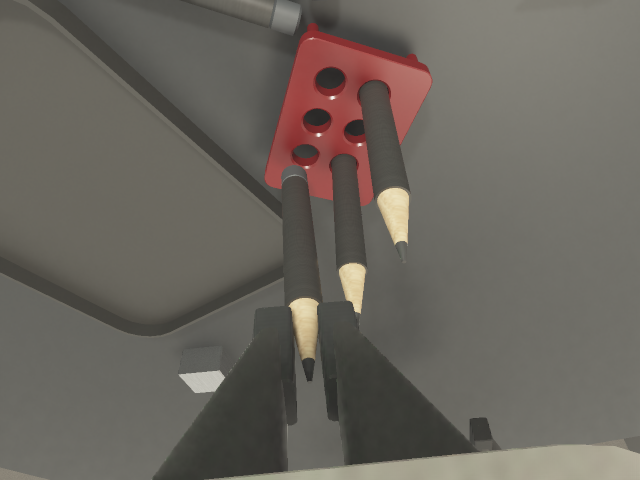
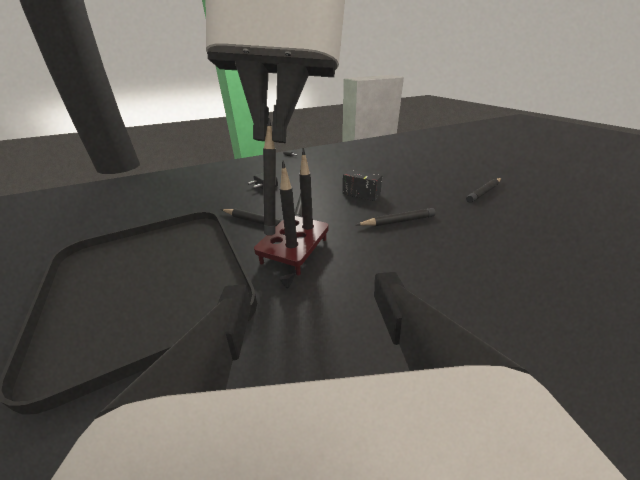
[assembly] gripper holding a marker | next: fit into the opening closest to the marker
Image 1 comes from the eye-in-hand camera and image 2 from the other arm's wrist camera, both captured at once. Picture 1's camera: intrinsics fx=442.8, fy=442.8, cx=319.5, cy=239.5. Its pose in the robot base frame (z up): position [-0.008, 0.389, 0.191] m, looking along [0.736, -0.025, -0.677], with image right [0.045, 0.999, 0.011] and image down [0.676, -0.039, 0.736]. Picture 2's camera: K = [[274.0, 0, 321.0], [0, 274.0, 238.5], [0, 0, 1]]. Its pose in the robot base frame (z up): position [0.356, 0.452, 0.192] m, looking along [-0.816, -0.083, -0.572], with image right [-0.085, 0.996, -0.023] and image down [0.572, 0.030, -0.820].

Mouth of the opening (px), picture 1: (305, 156)
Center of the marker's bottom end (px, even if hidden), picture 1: (294, 175)
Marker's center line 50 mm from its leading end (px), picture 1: (298, 239)
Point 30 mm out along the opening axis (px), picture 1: (304, 199)
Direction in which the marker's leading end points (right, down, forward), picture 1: [-0.08, -0.59, 0.80]
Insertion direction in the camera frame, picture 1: [-0.01, -0.74, 0.68]
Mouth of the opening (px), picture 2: (276, 240)
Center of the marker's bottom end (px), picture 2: (269, 233)
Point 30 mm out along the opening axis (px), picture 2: (273, 216)
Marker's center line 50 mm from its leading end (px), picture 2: (269, 187)
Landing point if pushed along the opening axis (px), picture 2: (271, 241)
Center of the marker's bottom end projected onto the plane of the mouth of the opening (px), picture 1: (294, 161)
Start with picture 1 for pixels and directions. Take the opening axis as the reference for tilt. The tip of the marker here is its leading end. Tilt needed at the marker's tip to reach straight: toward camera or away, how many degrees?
Toward, 12°
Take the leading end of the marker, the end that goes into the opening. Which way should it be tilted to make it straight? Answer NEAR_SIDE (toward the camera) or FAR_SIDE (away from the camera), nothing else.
NEAR_SIDE
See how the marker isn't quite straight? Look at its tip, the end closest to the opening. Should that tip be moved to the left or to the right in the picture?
Right
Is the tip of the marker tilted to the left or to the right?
The tip is tilted to the left.
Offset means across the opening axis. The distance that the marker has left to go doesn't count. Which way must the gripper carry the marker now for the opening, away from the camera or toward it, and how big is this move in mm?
Toward the camera, 3 mm.
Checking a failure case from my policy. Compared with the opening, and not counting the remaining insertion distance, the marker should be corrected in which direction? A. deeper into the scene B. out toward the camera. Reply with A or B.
B
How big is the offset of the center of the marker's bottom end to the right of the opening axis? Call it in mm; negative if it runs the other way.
-5
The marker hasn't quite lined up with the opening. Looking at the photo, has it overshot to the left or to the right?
It has overshot to the left.
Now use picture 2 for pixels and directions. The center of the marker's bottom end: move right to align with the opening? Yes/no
Yes
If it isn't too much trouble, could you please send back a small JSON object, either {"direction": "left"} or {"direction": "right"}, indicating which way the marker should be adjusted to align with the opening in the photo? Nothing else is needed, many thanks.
{"direction": "right"}
